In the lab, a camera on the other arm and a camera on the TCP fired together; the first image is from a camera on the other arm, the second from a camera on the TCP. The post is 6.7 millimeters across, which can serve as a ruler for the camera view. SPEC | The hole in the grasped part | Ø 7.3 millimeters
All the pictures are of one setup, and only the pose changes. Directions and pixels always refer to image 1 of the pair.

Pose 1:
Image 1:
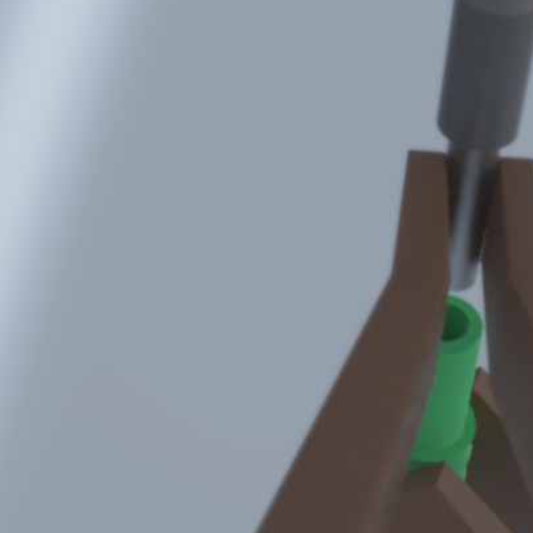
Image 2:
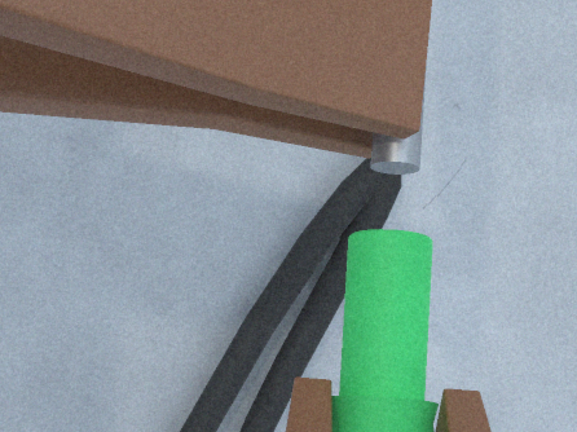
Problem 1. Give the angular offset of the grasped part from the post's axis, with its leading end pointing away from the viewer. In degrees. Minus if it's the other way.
-1
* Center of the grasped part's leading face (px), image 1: [443, 321]
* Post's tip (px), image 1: [452, 273]

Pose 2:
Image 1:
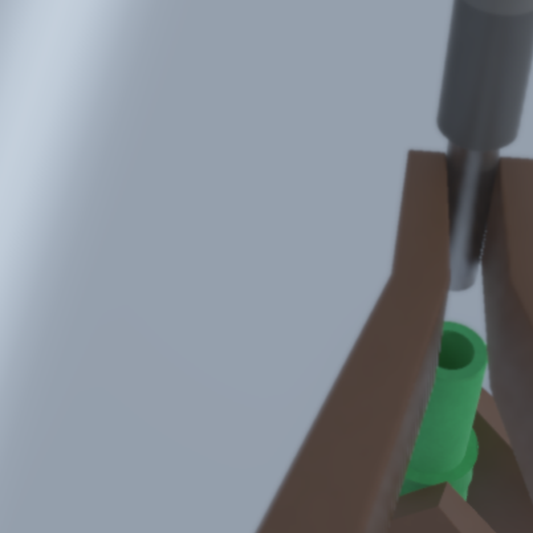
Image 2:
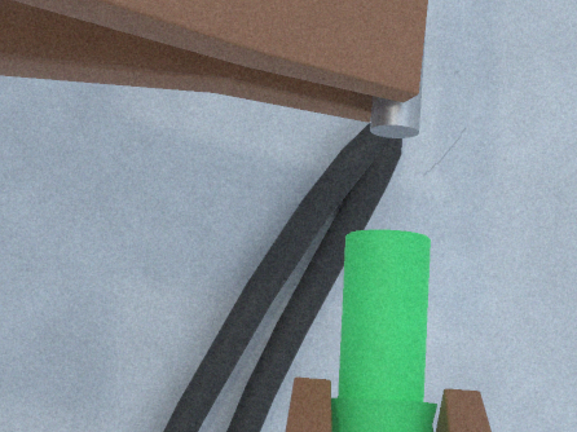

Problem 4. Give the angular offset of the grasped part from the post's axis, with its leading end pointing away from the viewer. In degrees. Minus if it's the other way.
-2
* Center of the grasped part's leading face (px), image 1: [449, 349]
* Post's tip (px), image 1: [452, 273]
